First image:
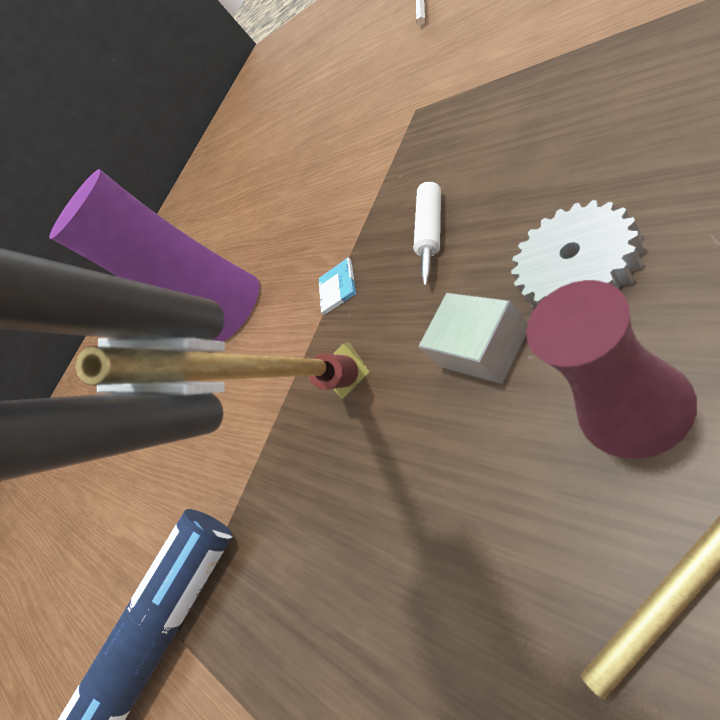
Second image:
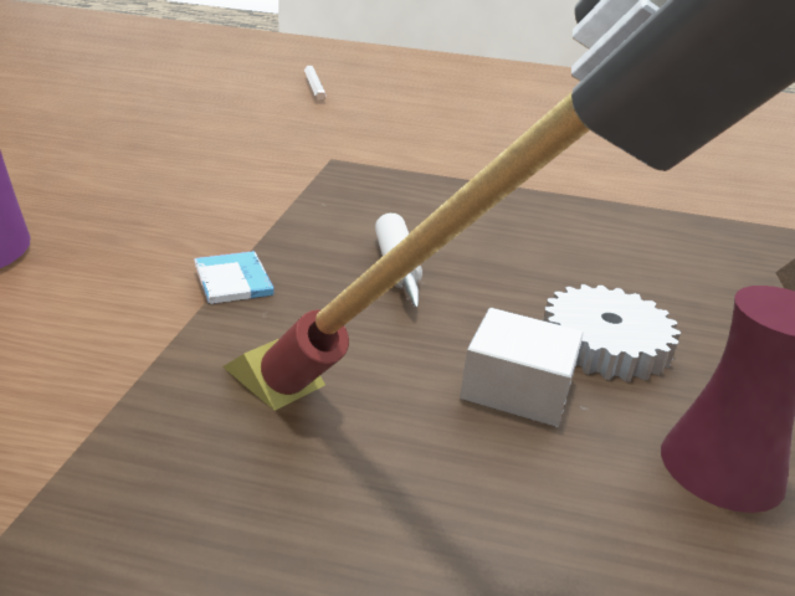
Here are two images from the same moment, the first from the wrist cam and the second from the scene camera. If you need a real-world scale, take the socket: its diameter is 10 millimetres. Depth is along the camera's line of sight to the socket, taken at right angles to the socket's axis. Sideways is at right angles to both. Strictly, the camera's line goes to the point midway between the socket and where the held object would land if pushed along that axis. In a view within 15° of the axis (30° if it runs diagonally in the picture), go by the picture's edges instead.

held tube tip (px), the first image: (318, 367)
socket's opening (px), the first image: (324, 371)
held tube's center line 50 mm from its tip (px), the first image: (275, 367)
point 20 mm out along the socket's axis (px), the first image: (309, 371)
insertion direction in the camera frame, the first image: [0.25, 0.02, 0.97]
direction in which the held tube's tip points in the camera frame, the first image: [0.22, 0.02, 0.97]
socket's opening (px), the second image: (323, 335)
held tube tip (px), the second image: (327, 322)
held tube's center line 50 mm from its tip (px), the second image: (423, 242)
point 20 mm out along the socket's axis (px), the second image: (354, 308)
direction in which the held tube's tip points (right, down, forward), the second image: [-0.52, 0.40, 0.75]
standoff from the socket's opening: 4.7 mm
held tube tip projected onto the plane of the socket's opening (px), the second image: (320, 328)
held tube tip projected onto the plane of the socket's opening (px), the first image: (321, 367)

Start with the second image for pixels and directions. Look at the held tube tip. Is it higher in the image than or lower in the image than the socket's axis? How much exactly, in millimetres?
higher, 2.2 mm

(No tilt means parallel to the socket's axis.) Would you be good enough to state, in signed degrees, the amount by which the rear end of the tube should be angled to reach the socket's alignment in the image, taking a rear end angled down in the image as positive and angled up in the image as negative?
-1.5°

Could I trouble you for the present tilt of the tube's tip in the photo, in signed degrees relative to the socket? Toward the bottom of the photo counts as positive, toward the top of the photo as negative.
-1.5°

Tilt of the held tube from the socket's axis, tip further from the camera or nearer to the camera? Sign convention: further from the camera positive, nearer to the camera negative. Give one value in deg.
-0.8
